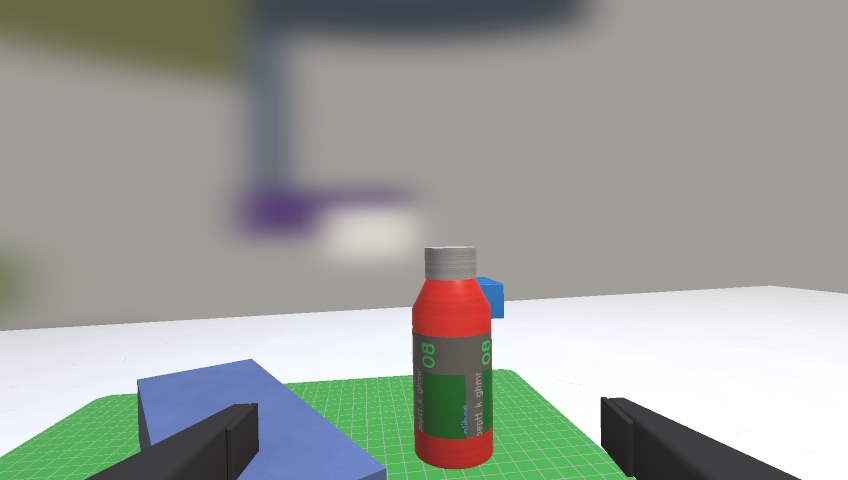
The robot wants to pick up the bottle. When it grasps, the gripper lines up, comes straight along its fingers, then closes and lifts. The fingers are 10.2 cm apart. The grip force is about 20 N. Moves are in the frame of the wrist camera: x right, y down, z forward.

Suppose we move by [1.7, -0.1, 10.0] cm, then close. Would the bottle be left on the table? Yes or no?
No

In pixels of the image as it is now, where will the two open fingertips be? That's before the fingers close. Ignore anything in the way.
[364, 342] and [554, 339]
